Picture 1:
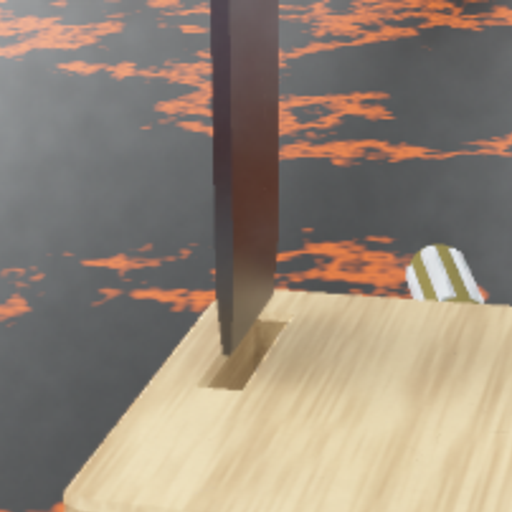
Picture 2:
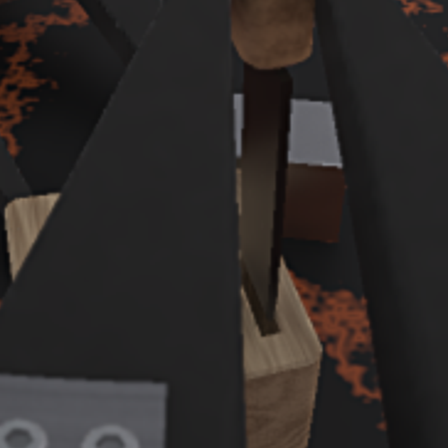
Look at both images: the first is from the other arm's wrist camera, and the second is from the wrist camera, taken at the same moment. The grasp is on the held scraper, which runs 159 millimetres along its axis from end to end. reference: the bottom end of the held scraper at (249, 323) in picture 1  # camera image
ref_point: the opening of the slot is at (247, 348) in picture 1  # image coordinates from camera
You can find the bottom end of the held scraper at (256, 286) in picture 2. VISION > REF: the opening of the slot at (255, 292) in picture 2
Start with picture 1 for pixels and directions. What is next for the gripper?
It's lined up and straight, so push it straight in.
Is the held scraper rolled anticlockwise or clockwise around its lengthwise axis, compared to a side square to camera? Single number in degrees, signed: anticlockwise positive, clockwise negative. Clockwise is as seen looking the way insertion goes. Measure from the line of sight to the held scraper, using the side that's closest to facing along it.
-15
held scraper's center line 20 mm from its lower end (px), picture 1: (247, 174)
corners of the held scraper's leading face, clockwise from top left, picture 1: (265, 294), (273, 295), (231, 356), (222, 355)
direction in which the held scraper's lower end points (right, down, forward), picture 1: [0.04, 0.86, 0.51]
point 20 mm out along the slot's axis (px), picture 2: (258, 239)
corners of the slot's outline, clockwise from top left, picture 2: (231, 257), (249, 253), (281, 330), (261, 334)
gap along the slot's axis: 0.0033 m
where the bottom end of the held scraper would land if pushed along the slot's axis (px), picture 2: (255, 294)
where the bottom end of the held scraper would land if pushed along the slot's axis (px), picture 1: (249, 347)
